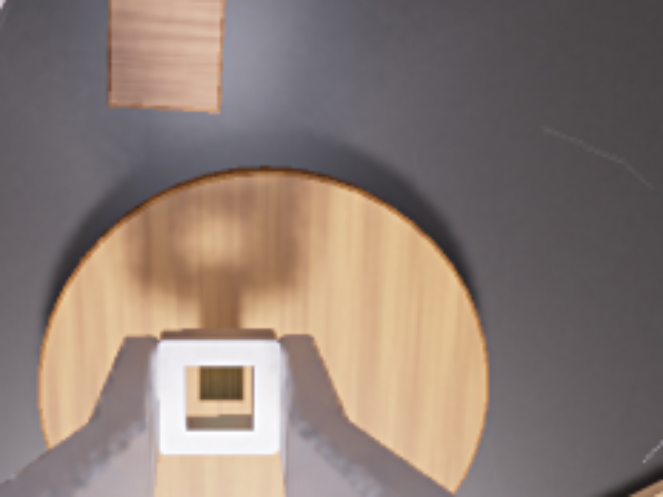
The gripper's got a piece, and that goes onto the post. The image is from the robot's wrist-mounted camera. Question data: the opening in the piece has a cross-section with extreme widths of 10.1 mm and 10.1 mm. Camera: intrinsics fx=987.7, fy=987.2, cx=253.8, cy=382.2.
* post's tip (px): (221, 379)
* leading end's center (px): (218, 383)
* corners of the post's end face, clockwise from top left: (198, 357), (244, 357), (244, 400), (198, 400)
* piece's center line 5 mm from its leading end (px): (219, 394)
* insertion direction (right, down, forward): [-0.04, -0.32, 0.95]
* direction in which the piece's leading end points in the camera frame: [-0.04, -0.31, 0.95]
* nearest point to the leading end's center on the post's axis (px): (221, 386)
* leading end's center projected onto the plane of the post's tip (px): (218, 376)
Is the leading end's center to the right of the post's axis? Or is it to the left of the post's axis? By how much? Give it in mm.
0.4 mm left
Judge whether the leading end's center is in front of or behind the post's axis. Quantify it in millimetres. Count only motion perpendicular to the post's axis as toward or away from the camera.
0.5 mm in front
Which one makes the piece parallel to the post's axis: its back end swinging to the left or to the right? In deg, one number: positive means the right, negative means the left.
0
